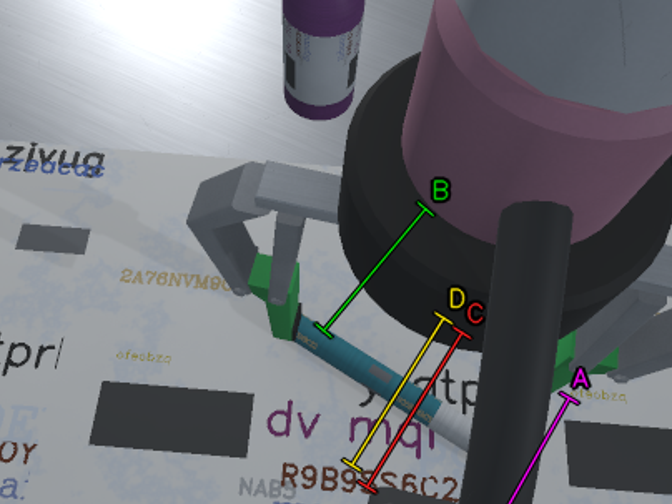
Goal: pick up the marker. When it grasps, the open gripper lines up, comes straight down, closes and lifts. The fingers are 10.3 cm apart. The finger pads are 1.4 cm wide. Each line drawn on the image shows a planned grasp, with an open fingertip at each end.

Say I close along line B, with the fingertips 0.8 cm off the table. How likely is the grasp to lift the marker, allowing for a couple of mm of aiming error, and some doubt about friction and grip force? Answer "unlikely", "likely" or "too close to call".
unlikely
